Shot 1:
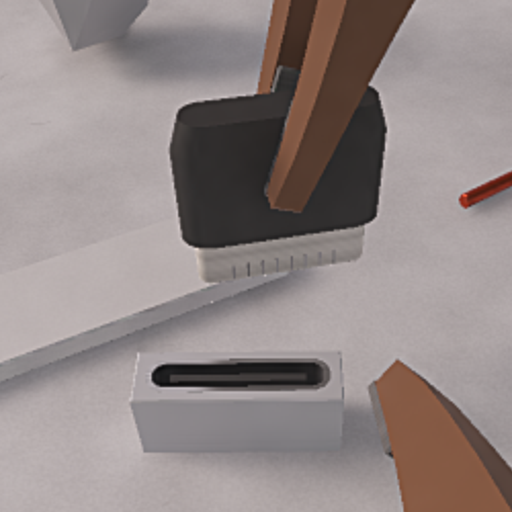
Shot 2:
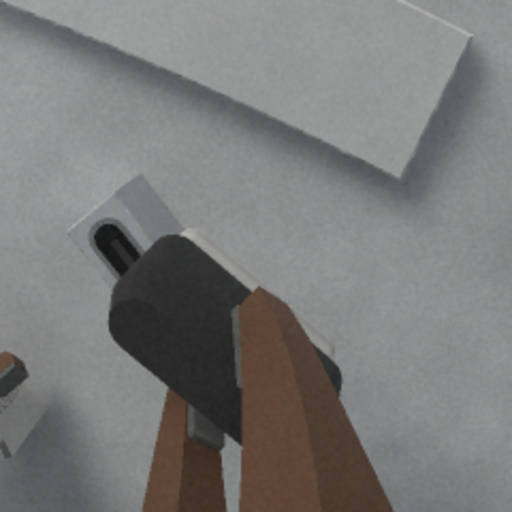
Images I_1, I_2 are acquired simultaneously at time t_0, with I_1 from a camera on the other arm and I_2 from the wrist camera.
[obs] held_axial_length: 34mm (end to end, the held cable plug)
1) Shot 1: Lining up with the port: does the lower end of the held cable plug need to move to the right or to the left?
Left

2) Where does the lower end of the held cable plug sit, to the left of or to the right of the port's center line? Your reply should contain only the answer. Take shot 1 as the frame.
Right

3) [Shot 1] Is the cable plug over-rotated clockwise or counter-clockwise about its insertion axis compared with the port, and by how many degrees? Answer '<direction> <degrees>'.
counter-clockwise 13

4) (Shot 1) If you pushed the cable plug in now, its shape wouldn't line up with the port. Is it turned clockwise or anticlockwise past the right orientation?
It's turned anticlockwise past it.

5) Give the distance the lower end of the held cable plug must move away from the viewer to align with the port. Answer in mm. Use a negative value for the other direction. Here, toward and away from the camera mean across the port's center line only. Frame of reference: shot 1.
-21

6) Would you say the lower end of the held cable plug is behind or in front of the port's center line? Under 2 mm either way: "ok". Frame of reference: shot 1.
Behind

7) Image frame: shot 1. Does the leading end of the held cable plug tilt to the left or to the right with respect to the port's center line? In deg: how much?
0°

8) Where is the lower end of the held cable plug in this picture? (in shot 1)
(281, 263)

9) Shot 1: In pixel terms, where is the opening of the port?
(238, 374)

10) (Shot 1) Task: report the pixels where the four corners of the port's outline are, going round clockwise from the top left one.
(153, 364), (323, 362), (324, 385), (150, 387)

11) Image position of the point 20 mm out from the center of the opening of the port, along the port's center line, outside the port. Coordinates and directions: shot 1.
(230, 299)

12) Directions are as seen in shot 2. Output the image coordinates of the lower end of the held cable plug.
(257, 297)

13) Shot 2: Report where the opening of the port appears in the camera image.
(155, 297)

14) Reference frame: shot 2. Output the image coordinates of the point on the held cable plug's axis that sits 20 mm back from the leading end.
(233, 346)

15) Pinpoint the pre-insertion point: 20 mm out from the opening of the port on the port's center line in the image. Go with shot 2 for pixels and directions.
(121, 339)

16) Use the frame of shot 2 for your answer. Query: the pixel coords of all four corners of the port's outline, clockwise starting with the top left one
(89, 236), (112, 218), (221, 356), (196, 371)

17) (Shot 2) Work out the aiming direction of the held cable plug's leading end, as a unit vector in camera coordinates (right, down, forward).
[0.22, -0.37, 0.90]

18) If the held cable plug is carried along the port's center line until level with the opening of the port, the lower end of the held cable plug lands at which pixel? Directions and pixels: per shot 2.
(267, 276)

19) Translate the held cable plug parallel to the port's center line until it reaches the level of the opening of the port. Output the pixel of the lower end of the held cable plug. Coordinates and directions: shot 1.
(281, 303)
